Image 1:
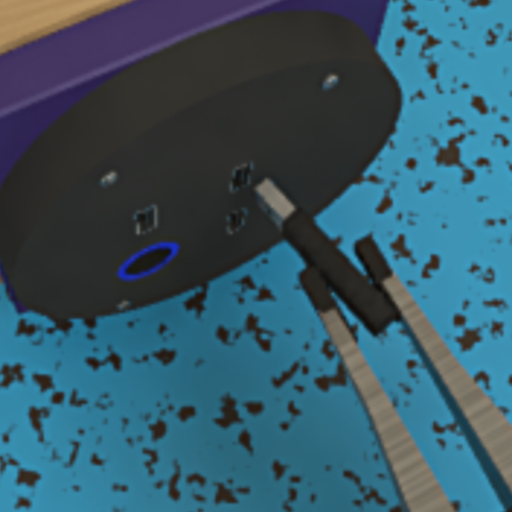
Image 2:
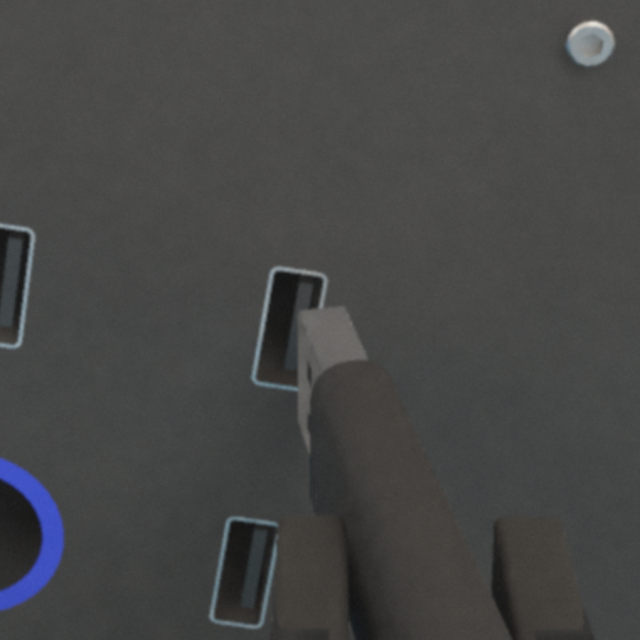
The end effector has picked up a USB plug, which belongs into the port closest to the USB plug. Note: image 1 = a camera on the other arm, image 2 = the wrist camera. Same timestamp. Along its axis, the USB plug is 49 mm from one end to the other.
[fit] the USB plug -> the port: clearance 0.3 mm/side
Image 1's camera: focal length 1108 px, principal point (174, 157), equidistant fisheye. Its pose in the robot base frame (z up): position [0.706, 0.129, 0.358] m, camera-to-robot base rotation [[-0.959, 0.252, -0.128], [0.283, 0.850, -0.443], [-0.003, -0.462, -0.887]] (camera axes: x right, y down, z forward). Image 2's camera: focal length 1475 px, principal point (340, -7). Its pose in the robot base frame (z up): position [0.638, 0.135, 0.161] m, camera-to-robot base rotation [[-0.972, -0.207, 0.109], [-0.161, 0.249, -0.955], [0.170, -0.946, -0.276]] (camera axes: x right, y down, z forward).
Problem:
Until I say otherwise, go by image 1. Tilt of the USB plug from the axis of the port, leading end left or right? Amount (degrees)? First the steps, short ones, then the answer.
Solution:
Leading end at (262, 190)
30 mm back along its center line: (336, 271)
If it were straight, that would be at (316, 283)
The difference has a component of 24.0 px right
At about 3.83 px/mm, that's 24.0 / 3.83 = 6.3 mm
Its rear end leans asin(6.3 / 30) = 12° that way, so its leading end points left
=> Left, 12°

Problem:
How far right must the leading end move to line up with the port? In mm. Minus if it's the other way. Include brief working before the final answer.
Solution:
Leading end at (262, 190), port at (241, 177)
Gap along the axis ≈ 6.2 mm
Pushed straight in, it lands at (251, 172)
Its miss has a component of 11.5 px right
Scale that way ≈ 3.69 px/mm
Offset = 11.5 / 3.69 = 3.1 mm
=> -3.1

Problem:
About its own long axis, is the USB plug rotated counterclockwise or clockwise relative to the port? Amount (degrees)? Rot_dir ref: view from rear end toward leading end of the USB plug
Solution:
Counterclockwise, 9°

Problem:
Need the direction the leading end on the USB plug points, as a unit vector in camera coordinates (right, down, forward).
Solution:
[-0.62, -0.69, 0.37]

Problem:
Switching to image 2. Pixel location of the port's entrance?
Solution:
(289, 329)

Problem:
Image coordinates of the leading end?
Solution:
(320, 363)

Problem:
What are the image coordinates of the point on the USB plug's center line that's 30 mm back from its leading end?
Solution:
(402, 575)

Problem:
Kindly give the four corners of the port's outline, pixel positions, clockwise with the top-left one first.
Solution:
(274, 268), (325, 276), (304, 388), (254, 381)

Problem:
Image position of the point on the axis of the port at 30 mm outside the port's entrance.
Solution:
(279, 518)

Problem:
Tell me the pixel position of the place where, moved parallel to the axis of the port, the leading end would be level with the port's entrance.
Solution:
(321, 330)
